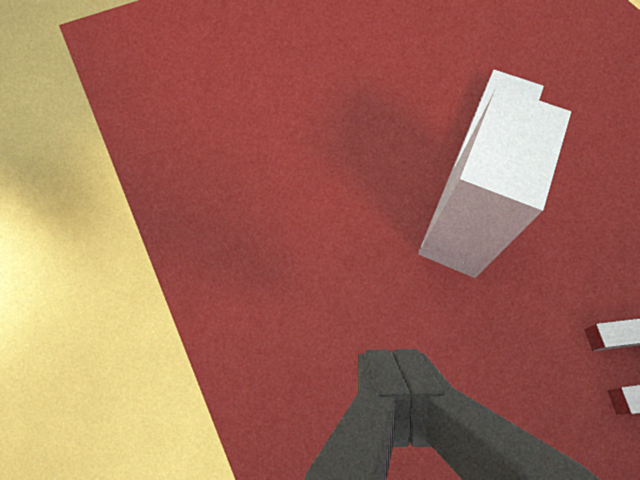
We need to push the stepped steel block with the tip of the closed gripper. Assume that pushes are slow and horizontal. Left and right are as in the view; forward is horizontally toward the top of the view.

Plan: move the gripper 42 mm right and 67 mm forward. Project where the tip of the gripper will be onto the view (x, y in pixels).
(487, 190)

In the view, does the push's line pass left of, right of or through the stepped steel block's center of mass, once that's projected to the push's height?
Through it

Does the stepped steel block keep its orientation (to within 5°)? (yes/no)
yes
